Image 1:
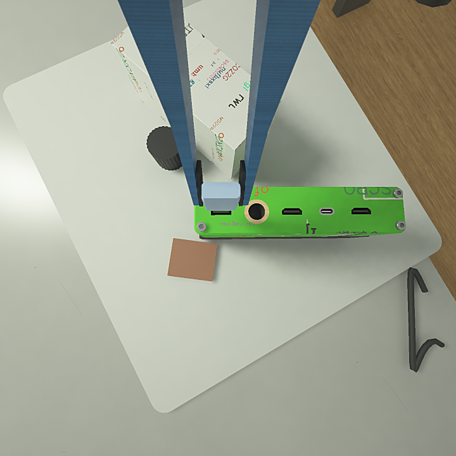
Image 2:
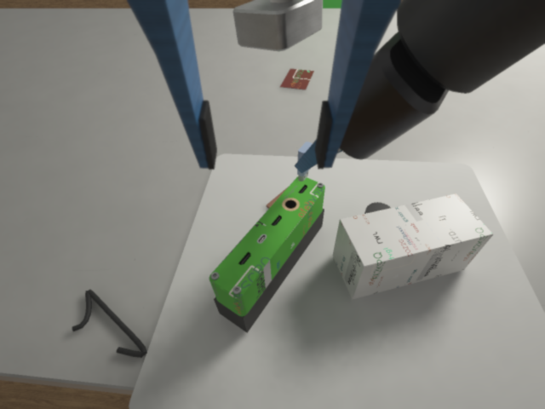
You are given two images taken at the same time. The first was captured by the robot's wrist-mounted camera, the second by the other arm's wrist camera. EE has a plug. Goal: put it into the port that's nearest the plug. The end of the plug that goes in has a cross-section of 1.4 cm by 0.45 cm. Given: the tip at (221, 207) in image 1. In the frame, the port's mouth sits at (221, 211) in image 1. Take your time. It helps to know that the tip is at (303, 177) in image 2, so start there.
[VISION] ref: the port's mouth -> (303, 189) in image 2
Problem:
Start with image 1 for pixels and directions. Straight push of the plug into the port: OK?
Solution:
Yes. It's lined up and straight, so push it straight in.
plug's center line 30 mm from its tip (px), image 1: (220, 194)
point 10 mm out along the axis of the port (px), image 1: (221, 209)
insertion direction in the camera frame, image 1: [-0.03, 0.09, 1.00]
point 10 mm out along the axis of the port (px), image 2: (303, 182)
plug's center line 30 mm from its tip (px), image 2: (305, 154)
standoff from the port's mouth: 16.6 mm
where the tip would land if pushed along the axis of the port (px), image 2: (303, 189)
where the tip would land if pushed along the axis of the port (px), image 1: (221, 211)
